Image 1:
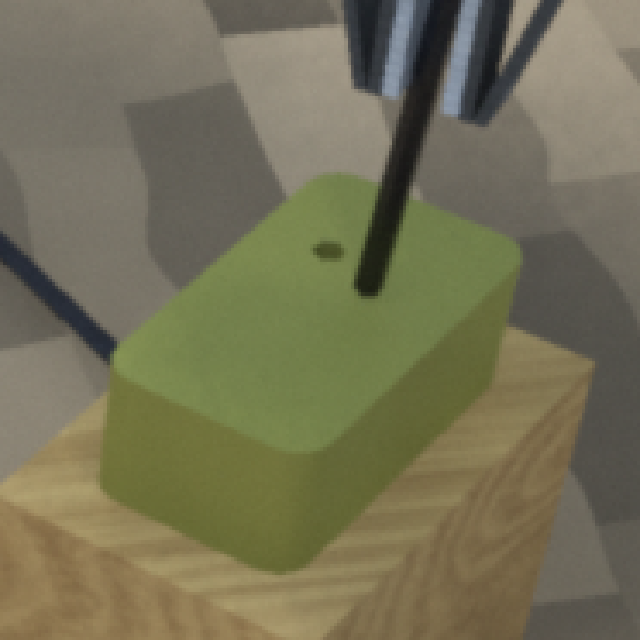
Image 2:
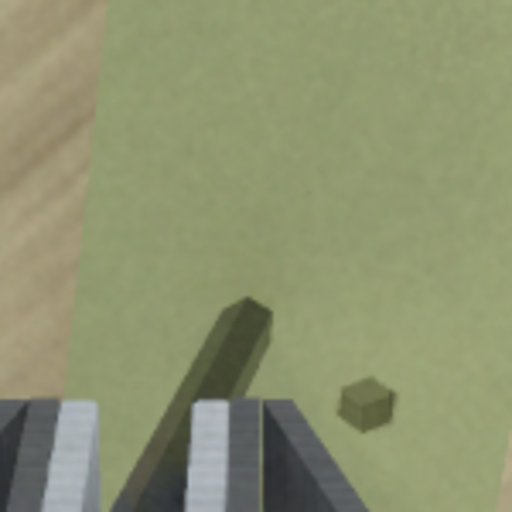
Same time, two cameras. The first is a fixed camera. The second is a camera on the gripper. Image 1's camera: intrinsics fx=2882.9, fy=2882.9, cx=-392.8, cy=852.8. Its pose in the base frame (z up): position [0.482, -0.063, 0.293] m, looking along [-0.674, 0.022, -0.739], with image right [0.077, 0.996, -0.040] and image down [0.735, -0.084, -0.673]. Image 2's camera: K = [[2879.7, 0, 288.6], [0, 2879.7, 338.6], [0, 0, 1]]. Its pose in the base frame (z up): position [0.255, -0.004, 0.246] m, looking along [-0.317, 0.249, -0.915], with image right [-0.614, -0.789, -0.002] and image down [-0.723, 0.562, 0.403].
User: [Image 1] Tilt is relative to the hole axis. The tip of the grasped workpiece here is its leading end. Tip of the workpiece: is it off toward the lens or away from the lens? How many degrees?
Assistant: Away from the lens, 11°

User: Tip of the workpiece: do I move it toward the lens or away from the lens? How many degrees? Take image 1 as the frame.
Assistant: Toward the lens, 11°

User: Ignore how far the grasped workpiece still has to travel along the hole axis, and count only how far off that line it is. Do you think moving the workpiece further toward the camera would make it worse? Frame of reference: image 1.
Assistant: Yes

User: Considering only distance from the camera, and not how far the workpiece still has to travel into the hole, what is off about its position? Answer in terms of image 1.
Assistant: It is too close to the camera

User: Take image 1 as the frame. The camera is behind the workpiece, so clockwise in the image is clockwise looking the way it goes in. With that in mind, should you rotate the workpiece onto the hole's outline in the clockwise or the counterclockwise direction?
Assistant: Rotate it in the clockwise direction.

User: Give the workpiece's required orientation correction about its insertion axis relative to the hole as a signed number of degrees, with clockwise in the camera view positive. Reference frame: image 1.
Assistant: 7°

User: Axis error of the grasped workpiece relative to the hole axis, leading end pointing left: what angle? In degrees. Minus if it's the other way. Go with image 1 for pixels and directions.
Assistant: 3
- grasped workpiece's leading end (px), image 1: (367, 288)
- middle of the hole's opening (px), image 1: (329, 249)
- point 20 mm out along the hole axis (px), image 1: (352, 113)
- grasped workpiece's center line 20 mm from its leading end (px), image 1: (400, 171)
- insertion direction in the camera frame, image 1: [0.04, 0.67, 0.74]
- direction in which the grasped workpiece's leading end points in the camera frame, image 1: [0.03, 0.52, 0.86]
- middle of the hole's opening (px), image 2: (366, 407)
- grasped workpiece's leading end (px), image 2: (247, 323)
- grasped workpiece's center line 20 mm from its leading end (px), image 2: (204, 406)
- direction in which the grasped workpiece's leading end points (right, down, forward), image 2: [0.11, -0.25, 0.96]
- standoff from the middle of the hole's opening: 1.4 mm
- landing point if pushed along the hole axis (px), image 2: (248, 315)
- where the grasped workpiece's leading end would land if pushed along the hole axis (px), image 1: (366, 297)
